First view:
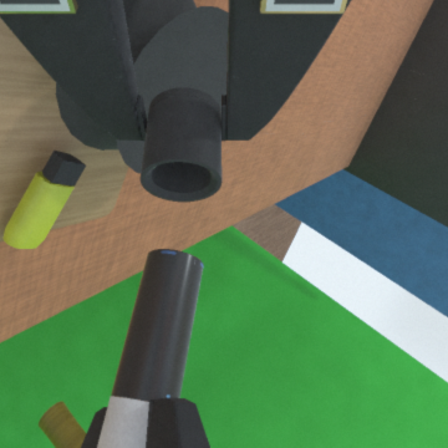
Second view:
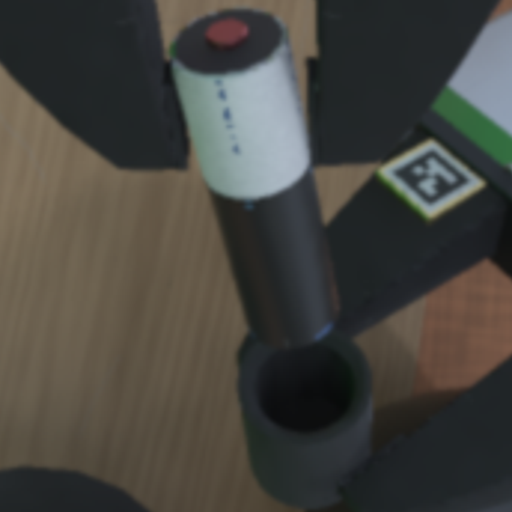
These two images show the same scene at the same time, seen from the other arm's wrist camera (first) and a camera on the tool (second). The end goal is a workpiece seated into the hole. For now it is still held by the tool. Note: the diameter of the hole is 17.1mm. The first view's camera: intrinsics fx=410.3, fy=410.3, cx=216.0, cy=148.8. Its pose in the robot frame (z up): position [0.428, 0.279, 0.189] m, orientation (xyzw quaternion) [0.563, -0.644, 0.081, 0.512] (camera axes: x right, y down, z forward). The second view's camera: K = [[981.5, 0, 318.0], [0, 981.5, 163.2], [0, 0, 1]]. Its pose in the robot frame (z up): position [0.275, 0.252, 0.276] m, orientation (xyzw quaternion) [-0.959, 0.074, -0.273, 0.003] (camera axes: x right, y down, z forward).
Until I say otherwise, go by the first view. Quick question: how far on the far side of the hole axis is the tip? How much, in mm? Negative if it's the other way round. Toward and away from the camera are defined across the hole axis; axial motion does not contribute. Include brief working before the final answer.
The first view: tip at (175, 259), hole at (181, 182)
The second view: tip at (292, 312), hole at (304, 381)
Let g be the gap along the axis, d the offset away from the first view's camera, and s the offset to the right in the first view
s ≈ -0.2 mm
In the first view it looks 19.2 mm out along the axis: 0.85 g + 0.52 d = 19.2
In the second view it looks -1.2 mm across the axis (right is positive): -0.88 d + 0.48 s = -1.2
Solving: g = 21.8 mm, d = 1.3 mm
Final answer: 1.3

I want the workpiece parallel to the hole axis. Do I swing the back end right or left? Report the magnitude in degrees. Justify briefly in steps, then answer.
Tip at (175, 259)
30 mm back along its center line: (145, 397)
If it were straight, that would be at (167, 398)
The difference has a component of 21.9 px left
At about 4.83 px/mm, that's 21.9 / 4.83 = 4.5 mm
Its back end leans asin(4.5 / 30) = 9° that way, so its tip points right
Final answer: 9 degrees right

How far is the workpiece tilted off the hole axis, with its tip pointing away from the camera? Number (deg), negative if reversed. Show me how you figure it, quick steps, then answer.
If it were straight, the workpiece would be seen about 69° from end-on
It's seen about 71° from end-on
Its back end leans 71 - 69 = 2° away from the camera, so its tip points toward the camera
Final answer: -2
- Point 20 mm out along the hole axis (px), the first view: (177, 250)
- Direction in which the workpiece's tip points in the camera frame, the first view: [0.15, -0.81, 0.57]
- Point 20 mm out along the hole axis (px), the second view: (300, 315)
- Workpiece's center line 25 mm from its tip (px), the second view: (263, 193)
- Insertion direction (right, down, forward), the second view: [0.02, 0.66, 0.75]
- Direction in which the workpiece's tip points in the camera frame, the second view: [0.13, 0.74, 0.66]
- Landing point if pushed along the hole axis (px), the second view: (297, 383)
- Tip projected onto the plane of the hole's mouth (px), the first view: (180, 184)

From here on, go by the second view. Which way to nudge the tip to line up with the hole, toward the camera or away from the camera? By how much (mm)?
0.4 mm away

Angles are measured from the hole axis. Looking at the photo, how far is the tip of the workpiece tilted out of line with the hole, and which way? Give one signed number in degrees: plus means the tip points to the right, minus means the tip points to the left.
6°

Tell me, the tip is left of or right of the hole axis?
Left

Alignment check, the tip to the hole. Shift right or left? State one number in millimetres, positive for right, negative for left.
1.2
